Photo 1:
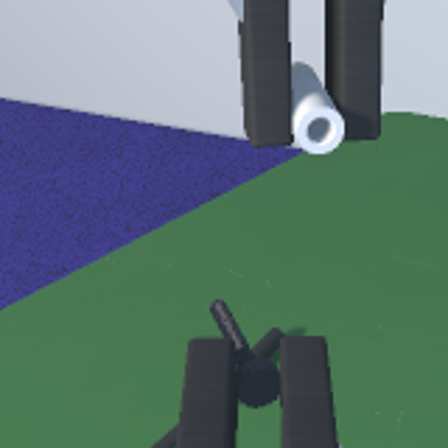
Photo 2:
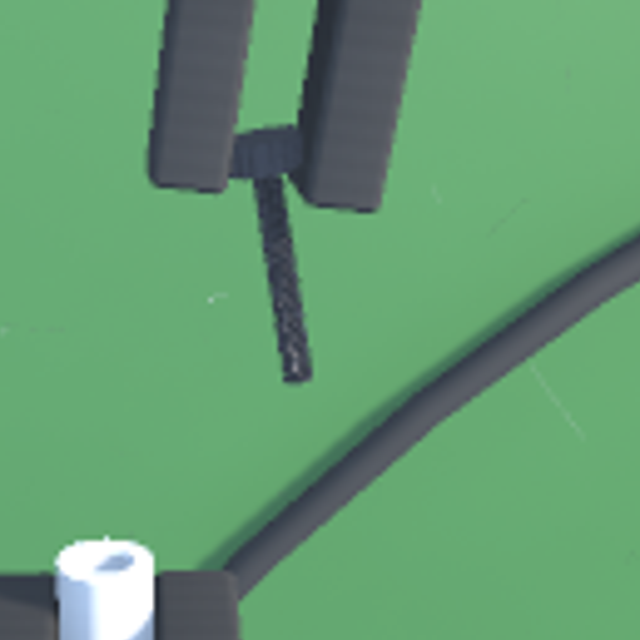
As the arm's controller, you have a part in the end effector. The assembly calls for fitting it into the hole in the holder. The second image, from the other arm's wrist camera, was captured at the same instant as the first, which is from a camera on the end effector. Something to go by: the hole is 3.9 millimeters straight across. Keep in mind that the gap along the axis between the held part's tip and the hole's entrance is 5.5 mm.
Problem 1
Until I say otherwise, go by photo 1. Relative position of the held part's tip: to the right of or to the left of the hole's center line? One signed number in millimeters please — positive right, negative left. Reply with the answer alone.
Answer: -23.8

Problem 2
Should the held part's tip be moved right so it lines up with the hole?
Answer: Yes
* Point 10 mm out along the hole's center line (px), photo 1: [334, 157]

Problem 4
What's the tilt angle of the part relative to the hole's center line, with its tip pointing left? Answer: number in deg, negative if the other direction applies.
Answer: 11

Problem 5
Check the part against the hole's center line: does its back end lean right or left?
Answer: Right

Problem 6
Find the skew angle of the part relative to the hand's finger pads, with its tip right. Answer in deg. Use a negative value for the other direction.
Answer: -19
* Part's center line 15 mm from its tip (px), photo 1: [244, 356]
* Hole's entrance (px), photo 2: [105, 560]
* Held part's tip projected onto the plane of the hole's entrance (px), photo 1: [214, 288]
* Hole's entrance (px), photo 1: [320, 131]
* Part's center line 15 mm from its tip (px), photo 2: [274, 226]

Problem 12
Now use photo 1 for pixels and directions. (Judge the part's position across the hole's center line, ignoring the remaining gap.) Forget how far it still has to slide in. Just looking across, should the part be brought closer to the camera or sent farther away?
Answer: closer

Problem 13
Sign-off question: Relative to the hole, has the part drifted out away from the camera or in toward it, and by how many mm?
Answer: Out away from the camera, 22.6 mm
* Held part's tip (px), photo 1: [217, 306]
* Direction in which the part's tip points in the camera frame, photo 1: [-0.34, -0.55, 0.76]
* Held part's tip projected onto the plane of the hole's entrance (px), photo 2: [295, 432]
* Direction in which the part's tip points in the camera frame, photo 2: [0.20, 0.87, 0.44]
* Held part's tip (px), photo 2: [298, 379]
